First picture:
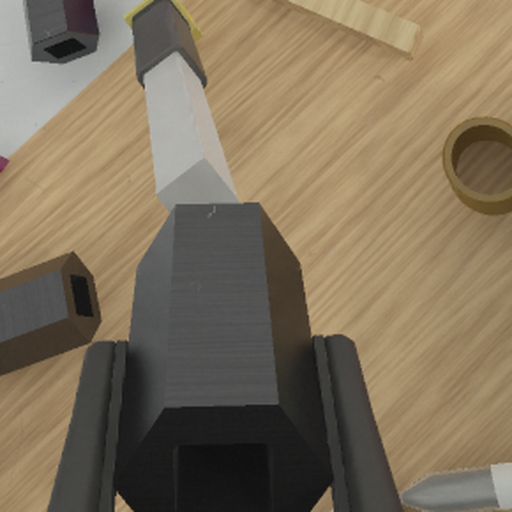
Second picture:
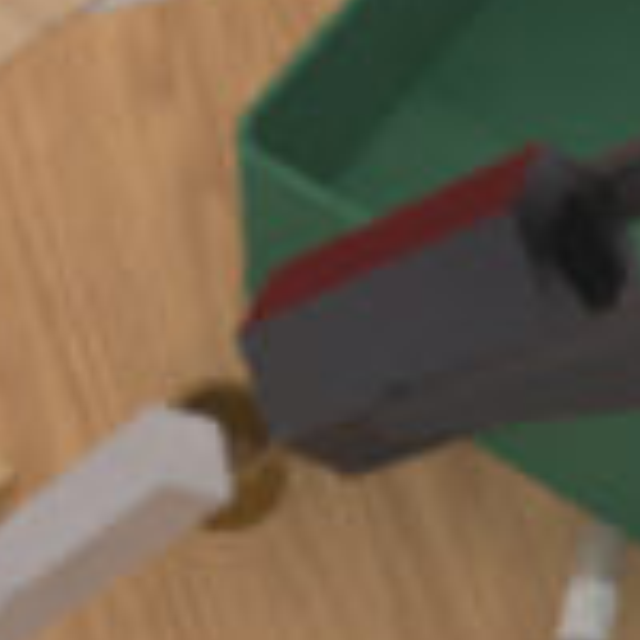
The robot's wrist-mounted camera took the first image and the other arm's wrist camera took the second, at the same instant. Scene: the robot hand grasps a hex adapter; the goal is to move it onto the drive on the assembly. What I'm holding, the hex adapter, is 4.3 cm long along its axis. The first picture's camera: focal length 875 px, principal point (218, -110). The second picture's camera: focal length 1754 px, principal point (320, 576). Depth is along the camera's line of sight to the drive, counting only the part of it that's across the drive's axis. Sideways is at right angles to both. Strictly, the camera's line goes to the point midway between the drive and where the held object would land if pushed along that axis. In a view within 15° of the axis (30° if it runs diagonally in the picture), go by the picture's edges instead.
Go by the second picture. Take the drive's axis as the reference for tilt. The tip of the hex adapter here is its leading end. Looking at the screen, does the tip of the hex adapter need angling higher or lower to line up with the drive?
Lower

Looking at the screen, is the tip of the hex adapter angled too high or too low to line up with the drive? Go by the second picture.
Too high

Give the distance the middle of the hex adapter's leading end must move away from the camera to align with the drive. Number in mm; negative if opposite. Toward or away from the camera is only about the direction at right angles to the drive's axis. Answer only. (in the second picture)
-2

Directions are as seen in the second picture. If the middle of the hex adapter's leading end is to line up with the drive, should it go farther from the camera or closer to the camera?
Closer

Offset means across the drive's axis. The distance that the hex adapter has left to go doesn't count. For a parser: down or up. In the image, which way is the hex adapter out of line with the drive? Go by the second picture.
down

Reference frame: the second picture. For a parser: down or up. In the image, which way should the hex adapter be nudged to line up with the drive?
up

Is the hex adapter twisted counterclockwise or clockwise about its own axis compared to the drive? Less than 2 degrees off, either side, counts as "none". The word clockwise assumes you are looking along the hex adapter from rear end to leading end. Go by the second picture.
Clockwise

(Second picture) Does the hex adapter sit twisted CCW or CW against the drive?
It sits twisted 35° CW.

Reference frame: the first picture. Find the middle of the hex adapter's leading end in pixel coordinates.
(218, 263)

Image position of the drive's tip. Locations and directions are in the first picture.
(198, 198)

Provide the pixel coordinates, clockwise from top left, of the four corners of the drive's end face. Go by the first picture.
(155, 194), (204, 156), (240, 202), (191, 240)

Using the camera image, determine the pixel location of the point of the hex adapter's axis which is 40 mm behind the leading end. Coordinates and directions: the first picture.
(222, 460)

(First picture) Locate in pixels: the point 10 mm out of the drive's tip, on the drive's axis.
(203, 221)

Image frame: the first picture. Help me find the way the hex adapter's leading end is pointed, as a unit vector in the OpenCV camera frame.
[-0.02, -0.26, 0.96]

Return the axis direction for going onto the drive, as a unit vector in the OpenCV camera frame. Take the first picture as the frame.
[-0.12, -0.09, 0.99]

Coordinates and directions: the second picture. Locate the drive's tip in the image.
(190, 452)

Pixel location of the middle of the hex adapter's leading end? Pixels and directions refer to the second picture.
(311, 374)

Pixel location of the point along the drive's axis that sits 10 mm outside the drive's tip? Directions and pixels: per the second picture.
(236, 418)

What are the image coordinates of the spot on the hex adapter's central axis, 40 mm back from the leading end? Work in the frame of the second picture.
(564, 269)

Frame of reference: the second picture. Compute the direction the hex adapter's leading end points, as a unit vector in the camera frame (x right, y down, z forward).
[-0.74, 0.23, 0.64]

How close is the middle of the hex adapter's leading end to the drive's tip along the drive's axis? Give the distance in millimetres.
23 mm

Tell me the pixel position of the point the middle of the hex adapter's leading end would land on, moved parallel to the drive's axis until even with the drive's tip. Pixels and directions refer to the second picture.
(203, 454)

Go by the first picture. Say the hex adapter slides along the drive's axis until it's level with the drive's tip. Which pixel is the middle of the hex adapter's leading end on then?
(205, 206)

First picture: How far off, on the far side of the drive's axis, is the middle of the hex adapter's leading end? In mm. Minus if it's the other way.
2

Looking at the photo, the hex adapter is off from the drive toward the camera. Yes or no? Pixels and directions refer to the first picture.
No
